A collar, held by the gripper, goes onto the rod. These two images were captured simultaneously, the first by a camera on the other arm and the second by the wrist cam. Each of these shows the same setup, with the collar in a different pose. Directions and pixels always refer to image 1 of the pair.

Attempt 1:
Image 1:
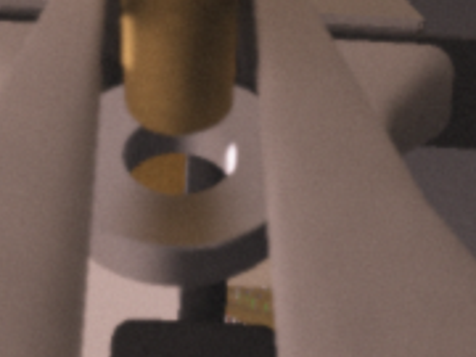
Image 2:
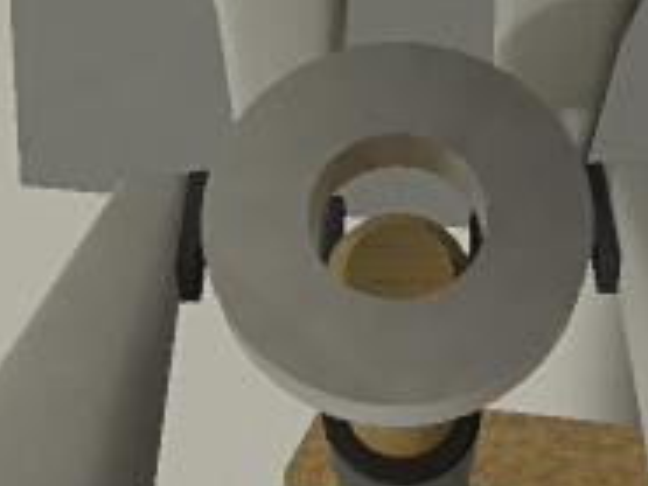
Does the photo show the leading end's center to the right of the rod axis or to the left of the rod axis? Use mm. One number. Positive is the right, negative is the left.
0.0
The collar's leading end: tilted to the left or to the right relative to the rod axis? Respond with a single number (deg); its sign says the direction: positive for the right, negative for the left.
0
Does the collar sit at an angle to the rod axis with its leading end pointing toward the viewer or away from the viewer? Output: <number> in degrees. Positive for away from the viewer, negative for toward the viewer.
0
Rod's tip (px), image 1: [179, 108]
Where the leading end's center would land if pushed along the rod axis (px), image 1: [179, 108]

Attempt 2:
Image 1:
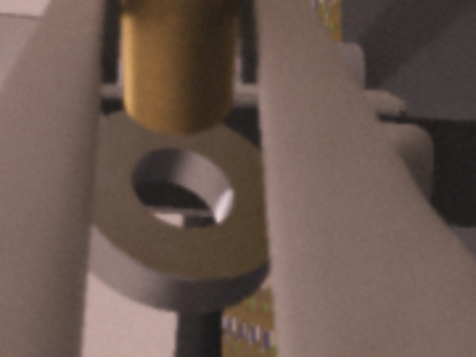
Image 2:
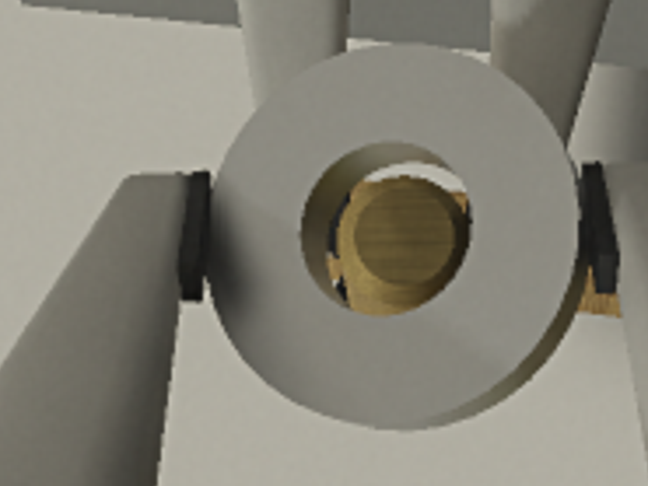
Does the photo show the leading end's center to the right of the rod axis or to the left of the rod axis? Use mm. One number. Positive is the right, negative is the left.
0.6
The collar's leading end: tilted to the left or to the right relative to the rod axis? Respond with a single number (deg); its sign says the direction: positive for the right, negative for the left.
15
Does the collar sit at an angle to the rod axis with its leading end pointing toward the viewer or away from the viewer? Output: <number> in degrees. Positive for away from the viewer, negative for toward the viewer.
-1
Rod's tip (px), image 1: [179, 108]
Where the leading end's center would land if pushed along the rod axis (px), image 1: [183, 84]

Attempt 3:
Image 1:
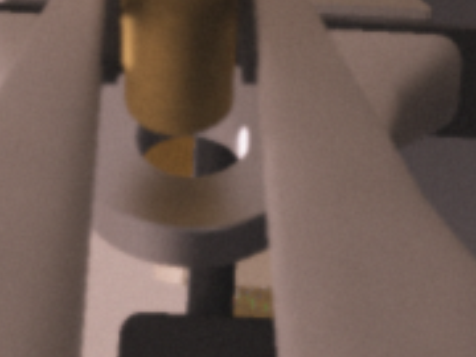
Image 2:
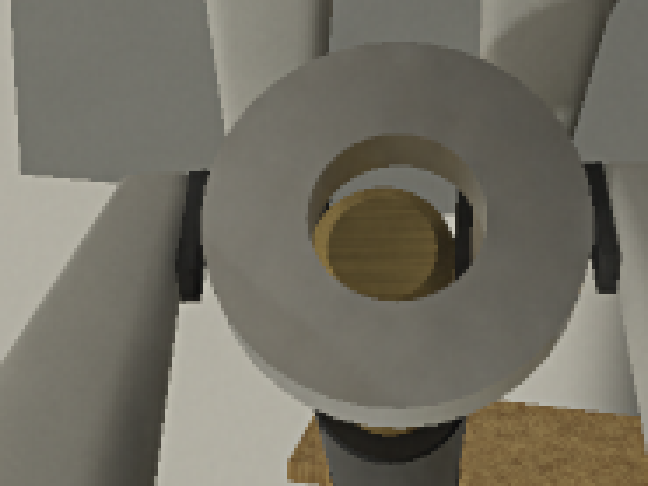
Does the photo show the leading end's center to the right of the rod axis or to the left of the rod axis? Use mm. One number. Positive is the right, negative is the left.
1.9
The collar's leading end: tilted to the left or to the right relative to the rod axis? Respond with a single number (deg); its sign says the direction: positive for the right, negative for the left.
0
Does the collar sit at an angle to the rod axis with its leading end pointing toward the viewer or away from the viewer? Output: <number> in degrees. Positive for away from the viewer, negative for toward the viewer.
-1
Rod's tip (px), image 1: [179, 108]
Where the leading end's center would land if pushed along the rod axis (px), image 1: [192, 98]
